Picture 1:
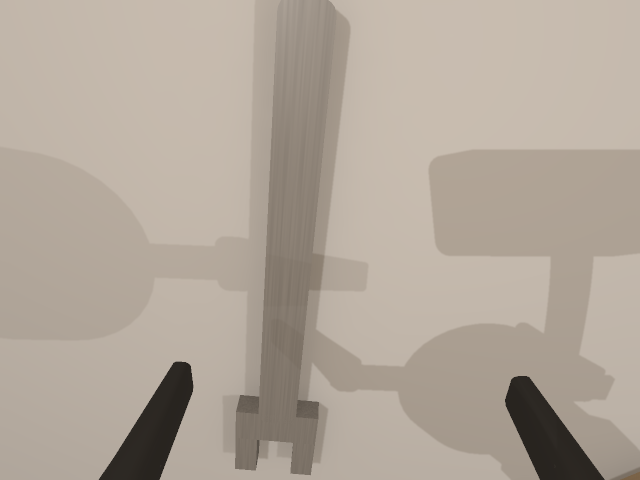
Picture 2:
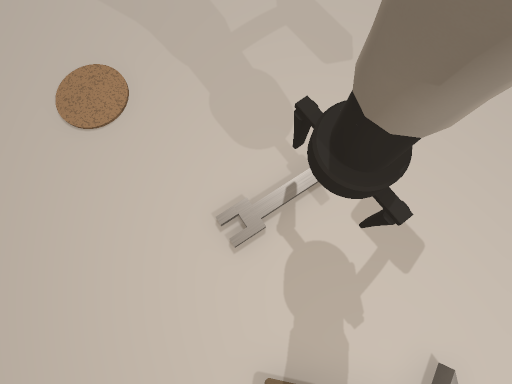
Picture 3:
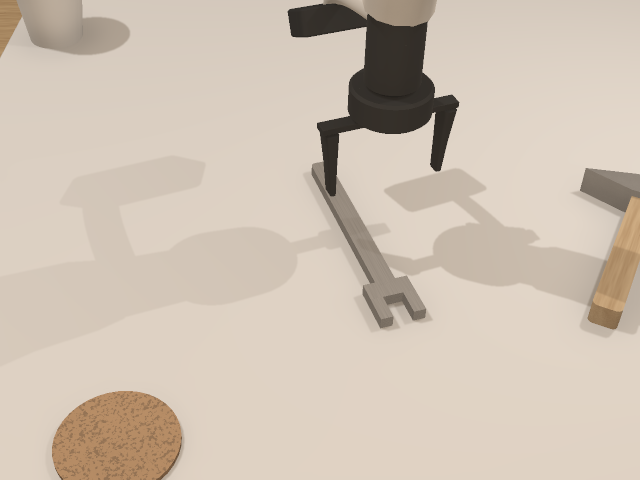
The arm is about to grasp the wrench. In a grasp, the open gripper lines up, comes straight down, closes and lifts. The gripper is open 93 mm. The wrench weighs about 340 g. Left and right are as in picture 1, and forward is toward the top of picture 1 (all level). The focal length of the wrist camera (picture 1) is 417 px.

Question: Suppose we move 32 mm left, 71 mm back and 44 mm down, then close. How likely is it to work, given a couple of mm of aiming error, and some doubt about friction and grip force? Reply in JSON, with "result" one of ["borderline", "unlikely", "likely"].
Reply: {"result": "unlikely"}

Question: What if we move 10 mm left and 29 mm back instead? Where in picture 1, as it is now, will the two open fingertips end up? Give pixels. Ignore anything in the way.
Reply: (172, 444) and (458, 456)

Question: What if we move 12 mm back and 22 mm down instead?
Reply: (214, 357) and (478, 368)
